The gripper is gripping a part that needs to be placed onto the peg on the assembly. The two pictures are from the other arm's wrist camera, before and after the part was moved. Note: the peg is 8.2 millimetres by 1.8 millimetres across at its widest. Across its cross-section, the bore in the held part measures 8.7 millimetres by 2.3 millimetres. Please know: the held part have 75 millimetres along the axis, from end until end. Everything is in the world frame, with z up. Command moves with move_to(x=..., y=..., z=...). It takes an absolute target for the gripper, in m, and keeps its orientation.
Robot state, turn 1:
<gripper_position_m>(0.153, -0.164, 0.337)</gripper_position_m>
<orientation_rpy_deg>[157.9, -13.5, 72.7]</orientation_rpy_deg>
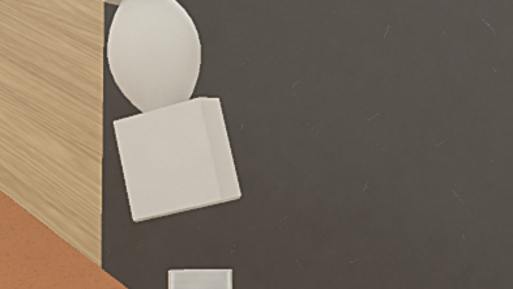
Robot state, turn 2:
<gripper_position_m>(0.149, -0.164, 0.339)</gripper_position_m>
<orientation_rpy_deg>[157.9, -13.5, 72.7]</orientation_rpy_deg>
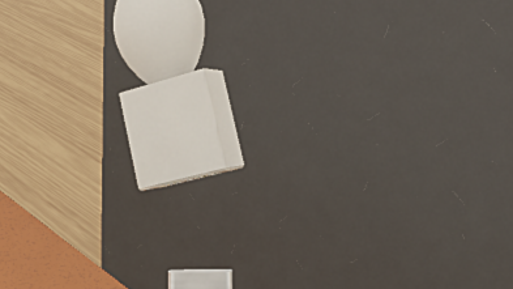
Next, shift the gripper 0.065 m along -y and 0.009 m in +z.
move_to(x=0.149, y=-0.229, z=0.348)
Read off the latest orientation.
[157.9, -13.5, 72.7]
